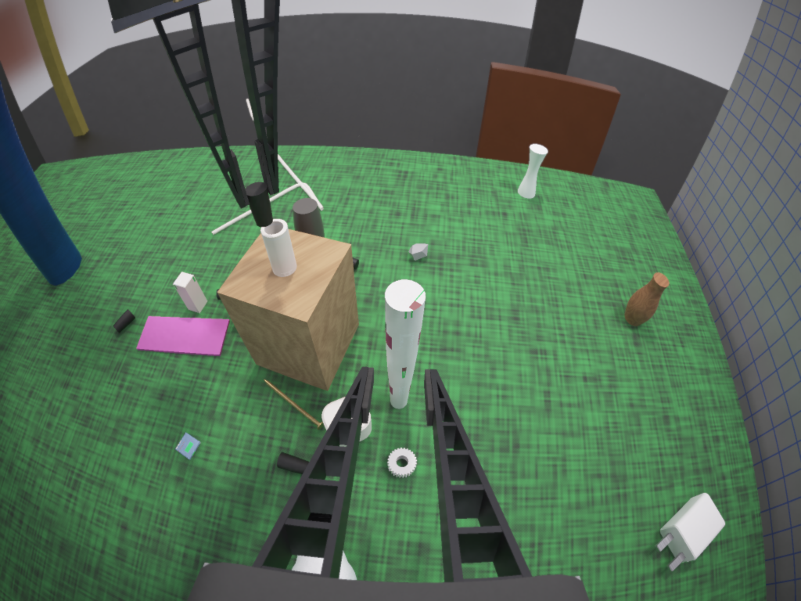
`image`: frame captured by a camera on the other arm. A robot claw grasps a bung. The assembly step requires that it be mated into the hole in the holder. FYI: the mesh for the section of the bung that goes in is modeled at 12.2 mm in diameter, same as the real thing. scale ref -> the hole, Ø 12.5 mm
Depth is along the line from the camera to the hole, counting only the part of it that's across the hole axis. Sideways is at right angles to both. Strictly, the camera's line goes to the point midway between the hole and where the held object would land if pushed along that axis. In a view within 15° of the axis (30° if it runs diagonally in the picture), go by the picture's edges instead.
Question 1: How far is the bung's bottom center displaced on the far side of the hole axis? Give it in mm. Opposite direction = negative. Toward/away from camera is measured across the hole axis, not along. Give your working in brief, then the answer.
Bottom at (264, 221), hole at (273, 227)
Gap along the axis ≈ 11.2 mm
Pushed straight in, it lands at (268, 235)
Its miss has a component of 5.5 px to the near side
Scale that way ≈ 1.04 px/mm
Offset = 5.5 / 1.04 = 5.3 mm
Answer: -5.3
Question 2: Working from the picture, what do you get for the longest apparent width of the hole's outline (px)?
20 px
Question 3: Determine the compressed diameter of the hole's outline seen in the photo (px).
13 px
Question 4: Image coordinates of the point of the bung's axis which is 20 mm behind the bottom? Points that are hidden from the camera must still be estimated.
(257, 195)
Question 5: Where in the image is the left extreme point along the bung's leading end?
(256, 223)
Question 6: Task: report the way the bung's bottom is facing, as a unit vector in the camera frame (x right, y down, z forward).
[-0.02, 0.61, 0.79]
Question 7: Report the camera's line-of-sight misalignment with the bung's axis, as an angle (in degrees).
51°
